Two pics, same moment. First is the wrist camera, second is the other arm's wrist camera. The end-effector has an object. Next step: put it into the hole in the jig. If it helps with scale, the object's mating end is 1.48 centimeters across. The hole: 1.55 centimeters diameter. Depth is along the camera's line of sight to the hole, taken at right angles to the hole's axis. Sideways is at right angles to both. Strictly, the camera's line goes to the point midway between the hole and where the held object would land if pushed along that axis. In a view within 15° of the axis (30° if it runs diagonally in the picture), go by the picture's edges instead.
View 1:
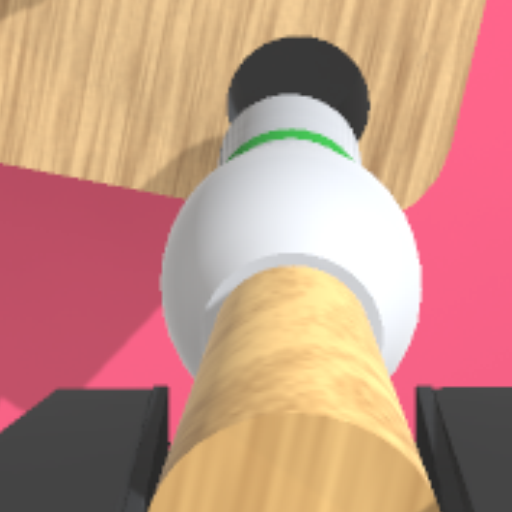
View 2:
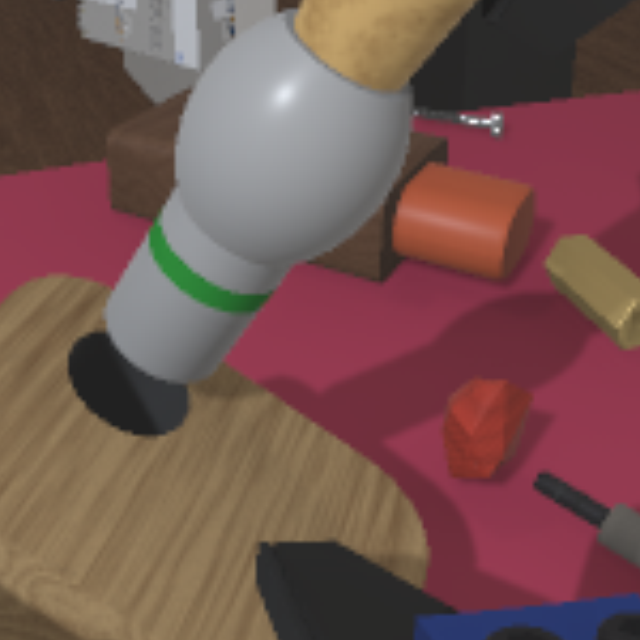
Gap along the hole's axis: 4.5 mm
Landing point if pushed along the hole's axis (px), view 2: [144, 359]
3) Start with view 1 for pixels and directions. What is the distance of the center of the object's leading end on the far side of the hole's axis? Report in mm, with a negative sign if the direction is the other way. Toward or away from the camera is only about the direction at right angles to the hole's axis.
+4.6
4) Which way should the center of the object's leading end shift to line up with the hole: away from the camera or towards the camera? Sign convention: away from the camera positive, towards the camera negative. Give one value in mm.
-4.6
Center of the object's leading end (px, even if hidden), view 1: [289, 160]
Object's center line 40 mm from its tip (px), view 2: [344, 58]
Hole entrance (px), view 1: [298, 105]
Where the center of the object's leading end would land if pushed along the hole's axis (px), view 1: [289, 146]
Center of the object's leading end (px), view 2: [161, 335]
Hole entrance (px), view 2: [129, 381]
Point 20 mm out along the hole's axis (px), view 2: [211, 260]
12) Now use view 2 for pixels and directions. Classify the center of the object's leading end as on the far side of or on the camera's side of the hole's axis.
Far side
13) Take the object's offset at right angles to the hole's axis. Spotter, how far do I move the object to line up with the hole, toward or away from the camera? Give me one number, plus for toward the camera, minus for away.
+4.7 mm
